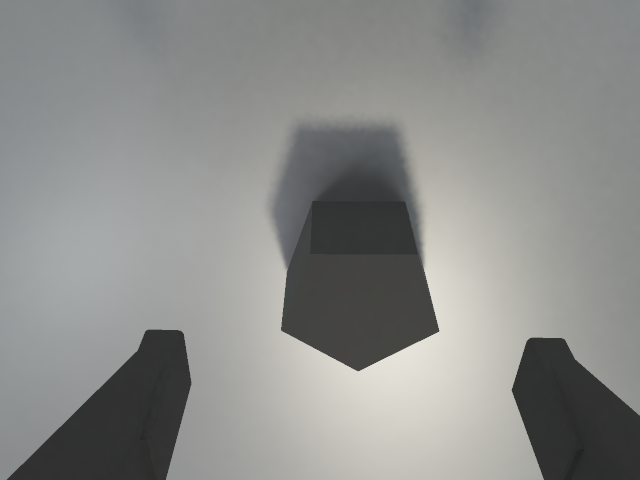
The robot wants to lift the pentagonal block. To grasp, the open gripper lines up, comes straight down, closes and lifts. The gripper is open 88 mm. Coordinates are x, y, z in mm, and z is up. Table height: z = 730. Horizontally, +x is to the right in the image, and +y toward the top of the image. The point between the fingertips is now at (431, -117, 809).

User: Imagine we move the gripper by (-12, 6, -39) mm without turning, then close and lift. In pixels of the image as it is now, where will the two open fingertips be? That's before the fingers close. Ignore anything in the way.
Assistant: (175, 254) and (450, 260)

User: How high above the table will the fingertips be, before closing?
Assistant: 40 mm

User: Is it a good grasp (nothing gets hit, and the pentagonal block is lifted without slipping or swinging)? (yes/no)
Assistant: no

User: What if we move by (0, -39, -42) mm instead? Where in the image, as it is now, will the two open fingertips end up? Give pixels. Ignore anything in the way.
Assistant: (227, 352) and (465, 357)

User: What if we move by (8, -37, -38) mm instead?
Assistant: (246, 355) and (490, 360)

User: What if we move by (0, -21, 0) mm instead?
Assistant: (198, 411) and (503, 418)

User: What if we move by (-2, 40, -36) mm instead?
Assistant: (189, 162) and (503, 169)
